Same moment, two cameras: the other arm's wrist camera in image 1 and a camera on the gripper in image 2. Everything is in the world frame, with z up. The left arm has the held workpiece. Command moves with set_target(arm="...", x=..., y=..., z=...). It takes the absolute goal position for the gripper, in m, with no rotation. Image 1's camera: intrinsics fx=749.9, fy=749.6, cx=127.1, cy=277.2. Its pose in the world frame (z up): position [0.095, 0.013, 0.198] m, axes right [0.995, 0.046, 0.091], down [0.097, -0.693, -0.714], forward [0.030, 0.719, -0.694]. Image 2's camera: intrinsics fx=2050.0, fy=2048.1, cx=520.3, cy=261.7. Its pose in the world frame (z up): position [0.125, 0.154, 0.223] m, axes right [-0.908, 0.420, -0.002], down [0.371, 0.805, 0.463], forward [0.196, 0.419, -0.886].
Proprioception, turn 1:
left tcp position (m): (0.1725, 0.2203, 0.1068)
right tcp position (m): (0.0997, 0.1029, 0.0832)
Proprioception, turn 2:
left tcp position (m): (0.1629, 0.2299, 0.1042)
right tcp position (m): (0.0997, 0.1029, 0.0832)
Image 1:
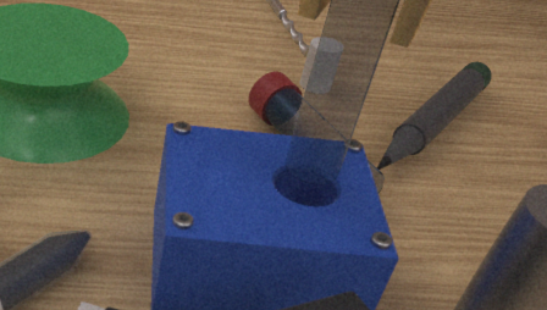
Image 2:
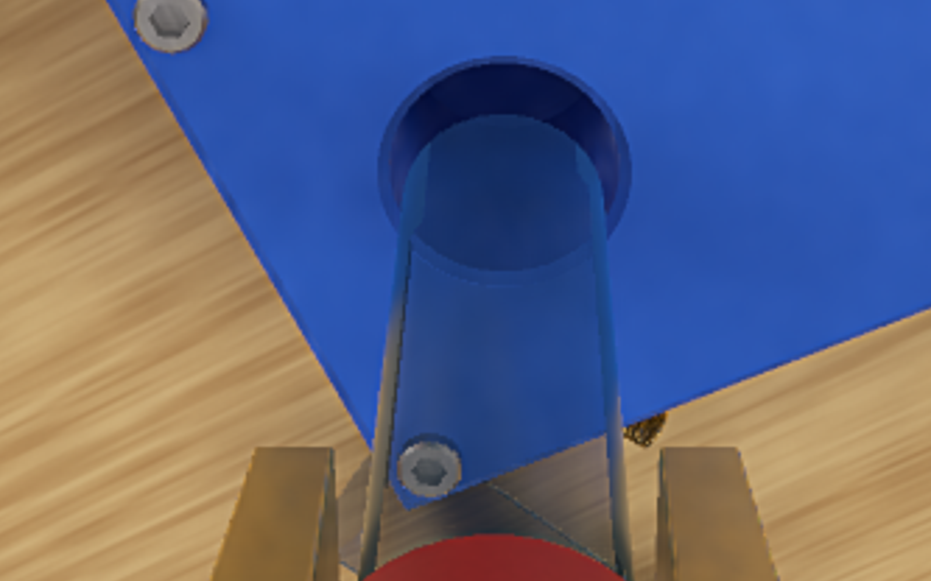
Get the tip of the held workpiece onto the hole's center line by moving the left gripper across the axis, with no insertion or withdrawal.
set_target(arm="left", x=0.1630, y=0.2303, z=0.1042)
